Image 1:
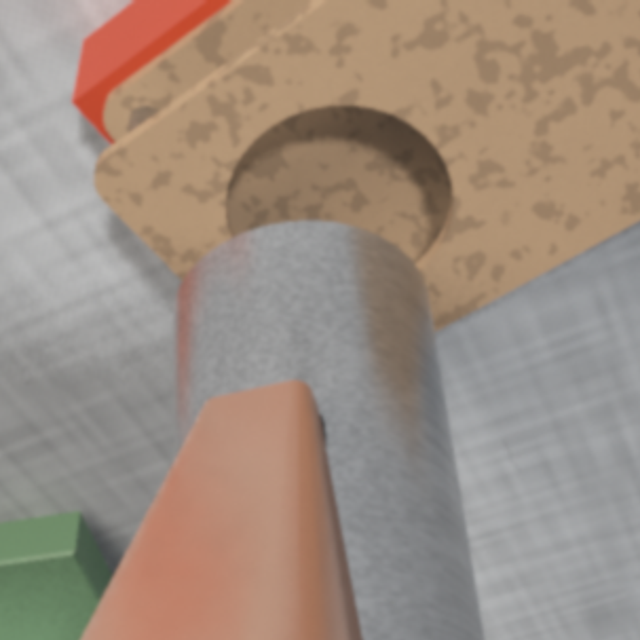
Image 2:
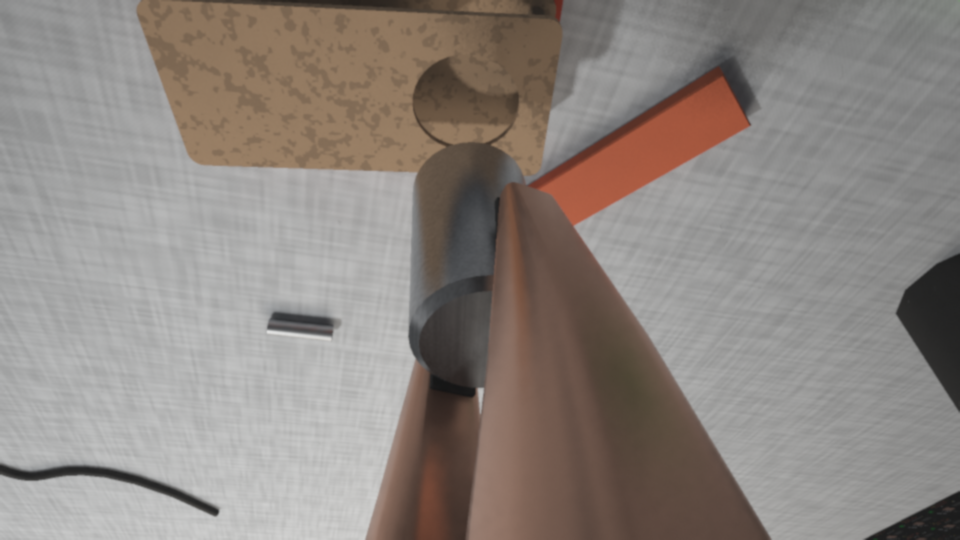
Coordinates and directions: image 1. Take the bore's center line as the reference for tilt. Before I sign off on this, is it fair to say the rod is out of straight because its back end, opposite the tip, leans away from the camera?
Yes
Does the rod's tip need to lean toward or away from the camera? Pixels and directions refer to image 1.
It needs to lean away from the camera.
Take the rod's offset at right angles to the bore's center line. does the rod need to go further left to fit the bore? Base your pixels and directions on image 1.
no
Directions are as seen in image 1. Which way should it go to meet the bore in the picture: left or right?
Right
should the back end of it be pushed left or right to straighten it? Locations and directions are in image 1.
left
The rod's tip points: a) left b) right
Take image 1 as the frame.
a
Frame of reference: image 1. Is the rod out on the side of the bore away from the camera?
No
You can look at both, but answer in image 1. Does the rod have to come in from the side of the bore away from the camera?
No
